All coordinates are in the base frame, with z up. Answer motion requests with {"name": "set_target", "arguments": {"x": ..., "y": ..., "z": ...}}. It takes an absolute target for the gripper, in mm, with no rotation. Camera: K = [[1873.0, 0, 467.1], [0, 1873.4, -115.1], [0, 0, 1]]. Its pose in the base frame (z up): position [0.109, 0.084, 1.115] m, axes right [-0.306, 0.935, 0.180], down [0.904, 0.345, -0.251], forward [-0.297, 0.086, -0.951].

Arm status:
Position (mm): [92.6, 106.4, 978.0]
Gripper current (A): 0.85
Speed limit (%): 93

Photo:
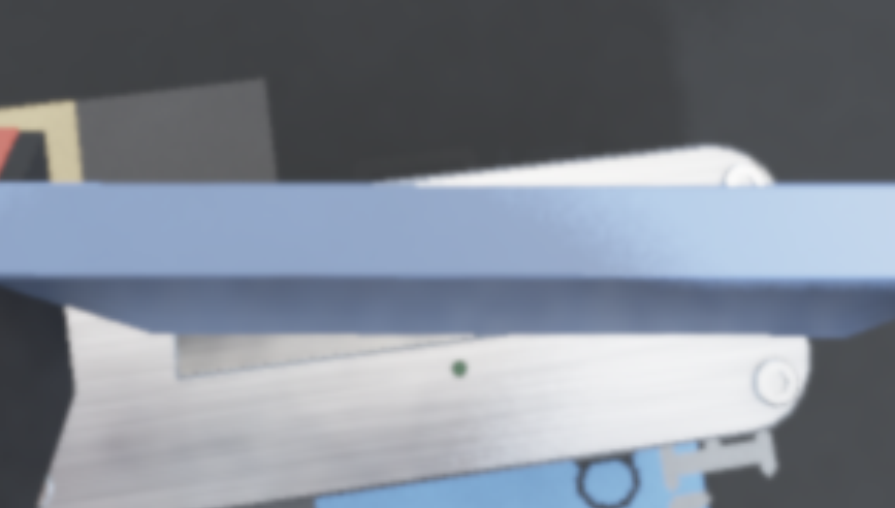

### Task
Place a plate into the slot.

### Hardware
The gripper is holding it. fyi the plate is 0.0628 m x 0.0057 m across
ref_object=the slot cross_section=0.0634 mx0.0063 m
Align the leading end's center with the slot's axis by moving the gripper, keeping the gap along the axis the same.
{"name": "set_target", "arguments": {"x": 90.4, "y": 110.3, "z": 978.0}}

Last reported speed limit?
93%

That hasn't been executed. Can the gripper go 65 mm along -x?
{"name": "set_target", "arguments": {"x": 27.6, "y": 106.4, "z": 978.0}}
